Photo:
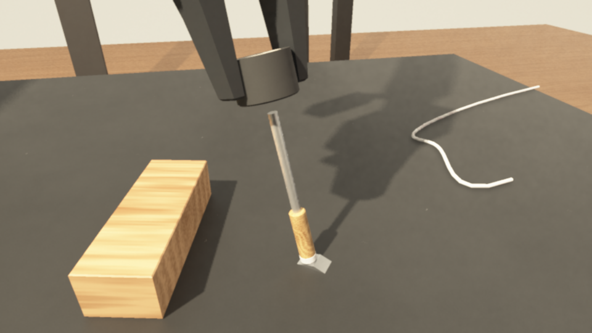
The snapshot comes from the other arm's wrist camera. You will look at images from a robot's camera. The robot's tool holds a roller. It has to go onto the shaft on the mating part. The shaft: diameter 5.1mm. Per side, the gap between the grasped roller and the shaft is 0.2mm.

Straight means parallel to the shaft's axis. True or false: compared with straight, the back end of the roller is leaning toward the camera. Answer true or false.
false
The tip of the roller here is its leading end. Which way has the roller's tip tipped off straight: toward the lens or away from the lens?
Toward the lens, by 5°.
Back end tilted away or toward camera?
away
